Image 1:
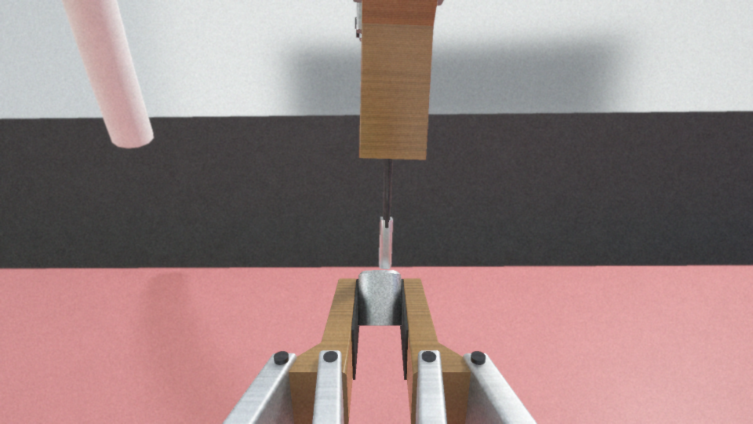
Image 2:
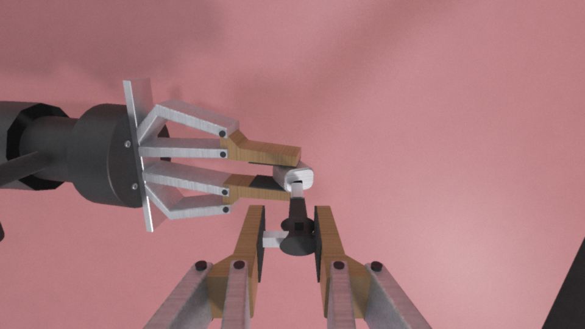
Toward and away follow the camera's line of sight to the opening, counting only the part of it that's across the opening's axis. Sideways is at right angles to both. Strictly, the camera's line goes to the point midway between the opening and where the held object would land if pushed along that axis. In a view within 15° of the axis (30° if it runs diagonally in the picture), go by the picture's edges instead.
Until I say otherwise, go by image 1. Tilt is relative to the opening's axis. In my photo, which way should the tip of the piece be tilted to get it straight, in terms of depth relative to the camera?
Toward the camera
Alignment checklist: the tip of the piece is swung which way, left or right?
left
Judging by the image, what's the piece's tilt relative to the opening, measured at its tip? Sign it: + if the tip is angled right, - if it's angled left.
-2°
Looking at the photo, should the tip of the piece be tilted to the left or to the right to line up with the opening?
To the right.
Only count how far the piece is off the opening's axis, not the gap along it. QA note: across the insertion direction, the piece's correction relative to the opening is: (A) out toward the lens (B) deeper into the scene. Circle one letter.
B
